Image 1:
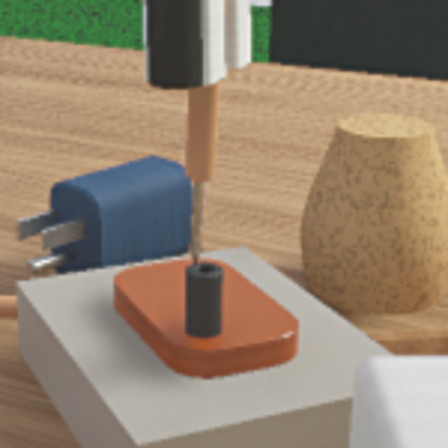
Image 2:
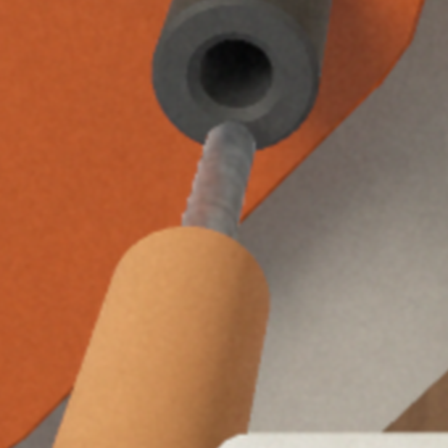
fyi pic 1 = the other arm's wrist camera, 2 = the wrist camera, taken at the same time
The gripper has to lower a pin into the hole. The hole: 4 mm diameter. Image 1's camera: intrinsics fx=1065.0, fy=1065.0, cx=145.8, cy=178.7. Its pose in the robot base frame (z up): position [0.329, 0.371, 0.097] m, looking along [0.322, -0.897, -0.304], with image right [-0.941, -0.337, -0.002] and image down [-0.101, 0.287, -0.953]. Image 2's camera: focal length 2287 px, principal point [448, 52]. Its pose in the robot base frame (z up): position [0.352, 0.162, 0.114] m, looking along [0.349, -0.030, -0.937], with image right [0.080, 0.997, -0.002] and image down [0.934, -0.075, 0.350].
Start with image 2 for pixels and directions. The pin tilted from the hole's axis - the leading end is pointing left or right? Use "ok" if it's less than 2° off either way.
ok

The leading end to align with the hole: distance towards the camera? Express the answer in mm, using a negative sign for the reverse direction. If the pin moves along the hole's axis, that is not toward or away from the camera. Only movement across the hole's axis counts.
2.3

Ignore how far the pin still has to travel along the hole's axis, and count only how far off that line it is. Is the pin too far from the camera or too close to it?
Too far from the camera, by 2.3 mm.

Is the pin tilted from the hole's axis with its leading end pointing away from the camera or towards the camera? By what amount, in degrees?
away, 2°

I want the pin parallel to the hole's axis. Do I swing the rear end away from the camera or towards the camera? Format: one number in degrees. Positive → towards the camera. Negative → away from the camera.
-2
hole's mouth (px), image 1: [204, 268]
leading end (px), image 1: [194, 266]
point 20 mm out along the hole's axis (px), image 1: [205, 188]
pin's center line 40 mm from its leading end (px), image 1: [203, 102]
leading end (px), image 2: [237, 121]
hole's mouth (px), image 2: [234, 77]
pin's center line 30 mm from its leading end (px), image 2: [171, 368]
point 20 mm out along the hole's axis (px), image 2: [195, 237]
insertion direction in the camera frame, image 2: [0.00, -0.35, 0.94]
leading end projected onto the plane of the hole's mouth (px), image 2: [237, 120]
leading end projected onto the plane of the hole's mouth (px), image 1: [194, 266]

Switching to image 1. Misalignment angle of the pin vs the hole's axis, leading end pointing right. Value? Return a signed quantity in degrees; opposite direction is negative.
-2

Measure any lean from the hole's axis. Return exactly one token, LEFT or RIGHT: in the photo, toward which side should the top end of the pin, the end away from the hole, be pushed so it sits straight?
LEFT
